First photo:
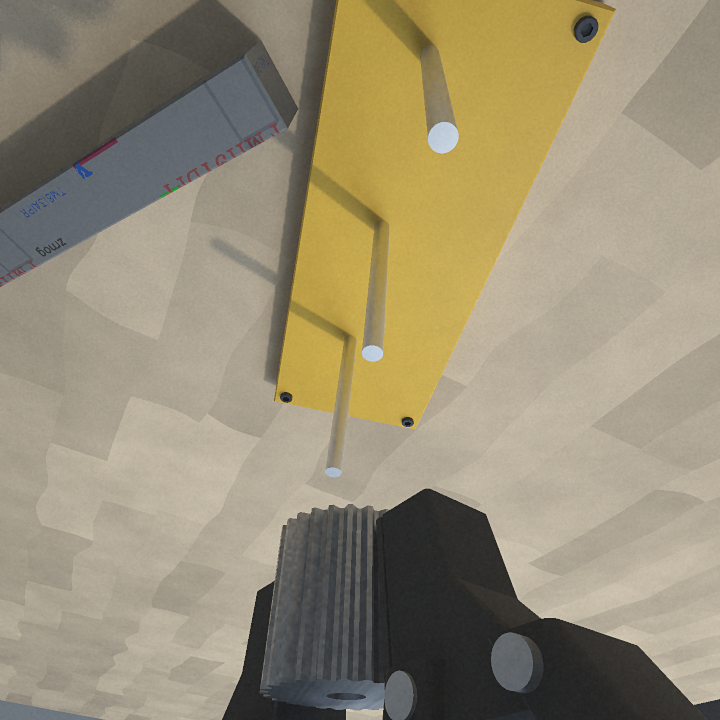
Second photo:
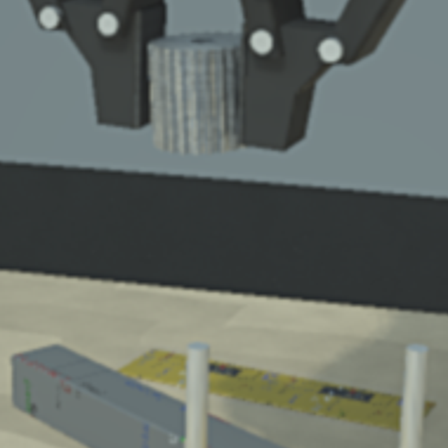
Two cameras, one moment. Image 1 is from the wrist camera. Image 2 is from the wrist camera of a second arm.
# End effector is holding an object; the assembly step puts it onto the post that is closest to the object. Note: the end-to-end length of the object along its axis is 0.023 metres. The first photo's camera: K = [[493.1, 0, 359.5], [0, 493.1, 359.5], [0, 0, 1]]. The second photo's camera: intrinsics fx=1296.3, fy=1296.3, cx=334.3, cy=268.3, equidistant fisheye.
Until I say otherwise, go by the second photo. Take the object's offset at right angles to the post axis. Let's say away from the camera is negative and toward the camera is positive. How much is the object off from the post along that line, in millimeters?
-1 mm
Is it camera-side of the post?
No.
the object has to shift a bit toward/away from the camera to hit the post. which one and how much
toward, 1 mm
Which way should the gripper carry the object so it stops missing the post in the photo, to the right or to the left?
It should carry it to the left.
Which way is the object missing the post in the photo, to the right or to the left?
It's missing it to the right.
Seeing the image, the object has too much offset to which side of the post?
The right
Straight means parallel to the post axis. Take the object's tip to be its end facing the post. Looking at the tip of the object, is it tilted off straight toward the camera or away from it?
Away
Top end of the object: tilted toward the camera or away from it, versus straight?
Toward
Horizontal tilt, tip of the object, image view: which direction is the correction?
Left
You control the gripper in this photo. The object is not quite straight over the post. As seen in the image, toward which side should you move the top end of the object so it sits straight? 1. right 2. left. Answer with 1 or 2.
1
